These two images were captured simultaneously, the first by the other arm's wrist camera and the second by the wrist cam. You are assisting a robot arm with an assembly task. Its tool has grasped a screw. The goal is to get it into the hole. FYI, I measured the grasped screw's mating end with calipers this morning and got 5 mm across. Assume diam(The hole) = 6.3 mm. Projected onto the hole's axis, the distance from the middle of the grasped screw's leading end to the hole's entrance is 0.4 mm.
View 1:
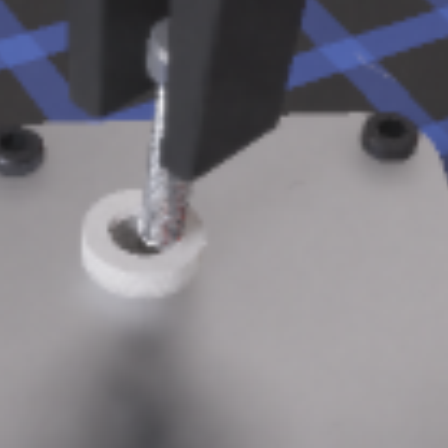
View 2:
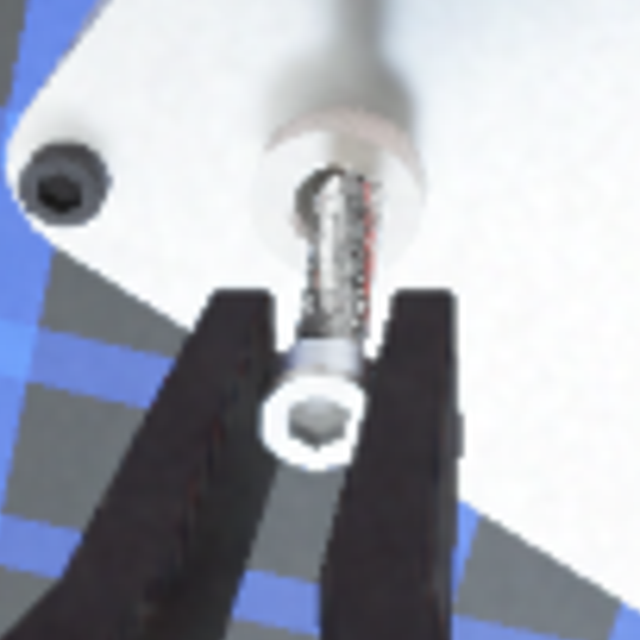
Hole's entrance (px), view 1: (143, 230)
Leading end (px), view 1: (160, 231)
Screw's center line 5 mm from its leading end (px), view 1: (166, 197)
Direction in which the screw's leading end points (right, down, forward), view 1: [-0.11, 0.52, 0.85]
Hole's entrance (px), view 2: (334, 208)
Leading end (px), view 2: (352, 199)
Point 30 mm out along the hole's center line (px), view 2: (242, 487)
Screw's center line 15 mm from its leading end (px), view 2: (333, 323)
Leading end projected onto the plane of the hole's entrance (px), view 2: (353, 196)
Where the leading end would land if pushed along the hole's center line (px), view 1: (160, 233)
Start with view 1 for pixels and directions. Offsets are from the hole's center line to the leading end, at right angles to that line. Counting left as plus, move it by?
1.8 mm
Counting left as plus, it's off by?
-1.8 mm
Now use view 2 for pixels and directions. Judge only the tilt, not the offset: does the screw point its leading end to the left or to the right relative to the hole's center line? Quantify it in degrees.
4.8° left
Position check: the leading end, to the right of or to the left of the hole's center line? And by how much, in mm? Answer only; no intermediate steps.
1.1 mm right
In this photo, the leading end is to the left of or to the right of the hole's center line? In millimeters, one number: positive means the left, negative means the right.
-1.1
